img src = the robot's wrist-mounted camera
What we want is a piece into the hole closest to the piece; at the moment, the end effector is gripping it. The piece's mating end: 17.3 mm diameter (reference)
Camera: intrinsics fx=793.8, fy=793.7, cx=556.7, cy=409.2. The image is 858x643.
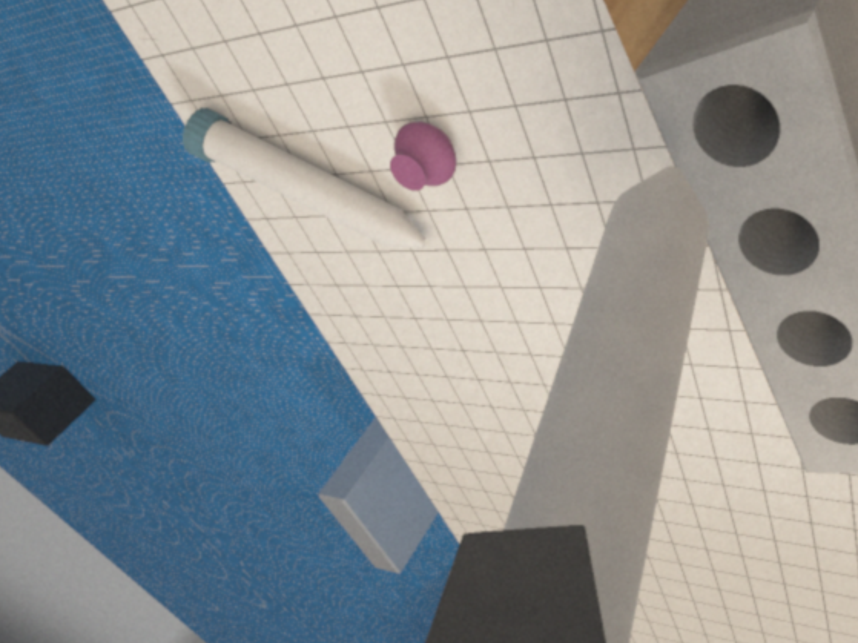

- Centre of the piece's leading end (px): (671, 176)
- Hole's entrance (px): (735, 127)
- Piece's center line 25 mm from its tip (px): (649, 259)
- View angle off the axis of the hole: 32°
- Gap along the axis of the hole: 25.9 mm
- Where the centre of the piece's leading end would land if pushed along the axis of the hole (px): (712, 107)
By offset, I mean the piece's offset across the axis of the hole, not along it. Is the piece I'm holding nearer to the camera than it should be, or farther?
It's nearer than it should be.
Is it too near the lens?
Yes
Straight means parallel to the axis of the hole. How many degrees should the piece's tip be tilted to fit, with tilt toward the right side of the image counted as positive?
9°
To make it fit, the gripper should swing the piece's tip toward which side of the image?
Right
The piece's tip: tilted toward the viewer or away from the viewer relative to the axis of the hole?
Away
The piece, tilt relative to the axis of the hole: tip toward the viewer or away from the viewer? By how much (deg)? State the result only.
5° away
